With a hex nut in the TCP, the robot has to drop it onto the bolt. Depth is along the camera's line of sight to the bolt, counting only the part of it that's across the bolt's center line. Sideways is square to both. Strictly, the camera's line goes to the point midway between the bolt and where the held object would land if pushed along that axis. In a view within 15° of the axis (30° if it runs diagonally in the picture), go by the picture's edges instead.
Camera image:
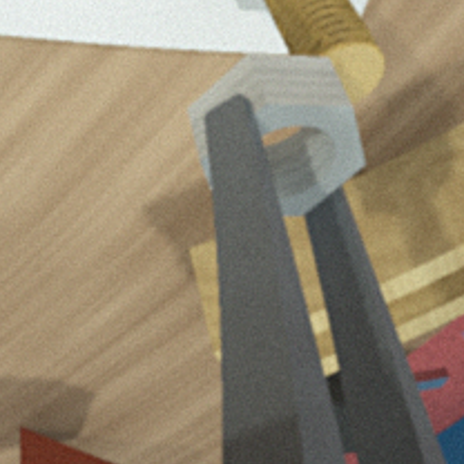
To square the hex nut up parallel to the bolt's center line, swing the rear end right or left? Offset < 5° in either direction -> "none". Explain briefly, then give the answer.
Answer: Leading end at (267, 111)
10 mm back along its center line: (285, 163)
If it were straight, that would be at (287, 163)
The difference has a component of 1.9 px left
At about 8.19 px/mm, that's 1.9 / 8.19 = 0.2 mm
Its rear end leans asin(0.2 / 10) = 1° that way, so its leading end points right
Answer: none
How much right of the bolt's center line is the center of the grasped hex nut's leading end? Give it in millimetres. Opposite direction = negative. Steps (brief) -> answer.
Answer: Leading end at (267, 111), bolt at (346, 77)
Gap along the axis ≈ 2.7 mm
Pushed straight on, it lands at (262, 98)
Its miss has a component of 85.7 px left
Scale that way ≈ 7.45 px/mm
Offset = 85.7 / 7.45 = 11.5 mm
Answer: -11.5
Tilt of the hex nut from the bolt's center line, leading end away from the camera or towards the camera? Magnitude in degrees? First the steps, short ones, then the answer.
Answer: Leading end at (267, 111)
10 mm back along its center line: (285, 163)
If it were straight, that would be at (287, 163)
The difference has a component of 1.4 px towards the camera
At about 5.13 px/mm, that's 1.4 / 5.13 = 0.3 mm
Its rear end leans asin(0.3 / 10) = 2° that way, so its leading end points away from the camera
Answer: away, 2°
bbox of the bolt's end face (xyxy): [307, 43, 385, 108]
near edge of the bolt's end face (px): (335, 49)
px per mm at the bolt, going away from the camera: 5.0
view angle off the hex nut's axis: 44°
